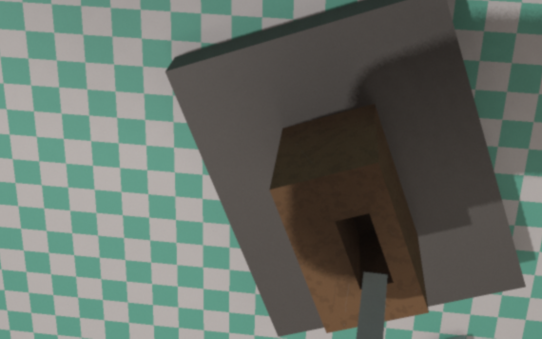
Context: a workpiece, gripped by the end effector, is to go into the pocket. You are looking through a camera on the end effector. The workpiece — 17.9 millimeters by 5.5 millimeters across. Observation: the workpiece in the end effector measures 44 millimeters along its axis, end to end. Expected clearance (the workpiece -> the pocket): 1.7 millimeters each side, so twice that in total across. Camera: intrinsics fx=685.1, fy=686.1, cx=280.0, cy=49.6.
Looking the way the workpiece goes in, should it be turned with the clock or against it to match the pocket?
Against it
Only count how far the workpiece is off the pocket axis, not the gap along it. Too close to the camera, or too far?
Too far.
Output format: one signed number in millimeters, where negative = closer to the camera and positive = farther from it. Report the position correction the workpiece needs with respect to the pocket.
-6
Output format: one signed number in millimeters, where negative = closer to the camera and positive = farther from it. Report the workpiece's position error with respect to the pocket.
6
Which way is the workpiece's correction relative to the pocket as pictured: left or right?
Left
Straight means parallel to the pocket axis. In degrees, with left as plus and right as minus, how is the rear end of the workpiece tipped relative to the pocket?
+5.2°
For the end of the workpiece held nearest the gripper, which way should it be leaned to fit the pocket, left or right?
right
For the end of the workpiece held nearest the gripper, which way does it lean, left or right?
left
